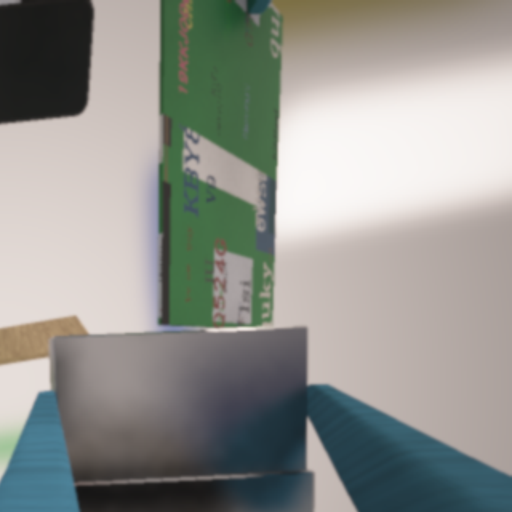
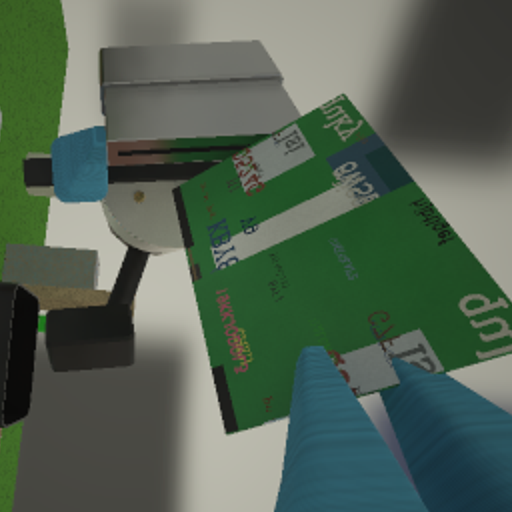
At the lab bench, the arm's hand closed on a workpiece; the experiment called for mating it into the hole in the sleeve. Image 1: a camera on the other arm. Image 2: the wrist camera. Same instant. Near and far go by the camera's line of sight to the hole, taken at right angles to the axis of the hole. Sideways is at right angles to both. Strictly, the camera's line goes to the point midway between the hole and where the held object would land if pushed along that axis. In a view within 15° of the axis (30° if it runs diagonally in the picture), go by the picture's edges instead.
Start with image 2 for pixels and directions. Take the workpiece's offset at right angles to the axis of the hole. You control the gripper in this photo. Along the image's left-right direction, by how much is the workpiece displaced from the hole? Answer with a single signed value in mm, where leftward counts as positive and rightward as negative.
-12 mm
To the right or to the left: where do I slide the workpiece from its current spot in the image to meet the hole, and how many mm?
To the left, 12 mm
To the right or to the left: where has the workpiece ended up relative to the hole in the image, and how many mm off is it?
To the right, 12 mm
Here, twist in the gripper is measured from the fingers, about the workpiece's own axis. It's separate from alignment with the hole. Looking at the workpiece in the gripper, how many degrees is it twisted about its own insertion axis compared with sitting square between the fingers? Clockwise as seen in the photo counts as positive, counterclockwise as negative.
-31°
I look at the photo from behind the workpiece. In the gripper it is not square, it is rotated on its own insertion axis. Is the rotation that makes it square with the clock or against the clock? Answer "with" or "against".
with
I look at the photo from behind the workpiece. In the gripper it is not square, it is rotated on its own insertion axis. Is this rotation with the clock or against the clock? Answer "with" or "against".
against
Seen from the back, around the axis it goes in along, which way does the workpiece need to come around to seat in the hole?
Clockwise
